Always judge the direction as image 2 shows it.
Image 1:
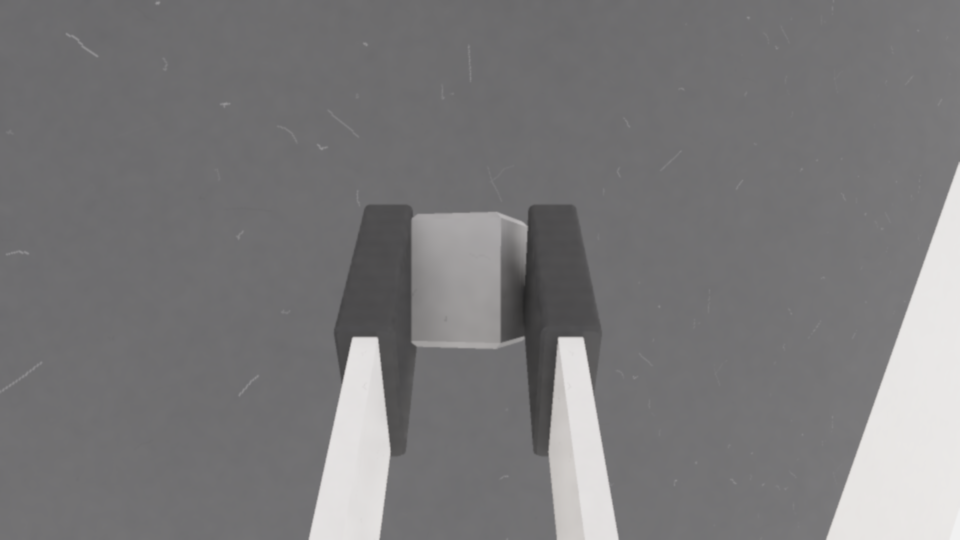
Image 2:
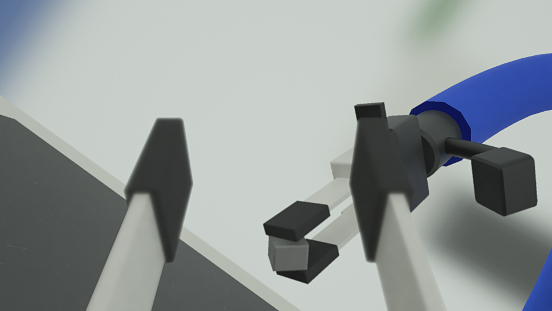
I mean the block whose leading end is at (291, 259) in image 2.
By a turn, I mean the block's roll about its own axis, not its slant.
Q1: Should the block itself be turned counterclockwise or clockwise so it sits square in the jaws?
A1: Counterclockwise

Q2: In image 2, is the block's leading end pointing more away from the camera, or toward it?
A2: Toward

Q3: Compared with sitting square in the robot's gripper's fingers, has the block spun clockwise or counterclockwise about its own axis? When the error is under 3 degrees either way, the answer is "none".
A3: Clockwise
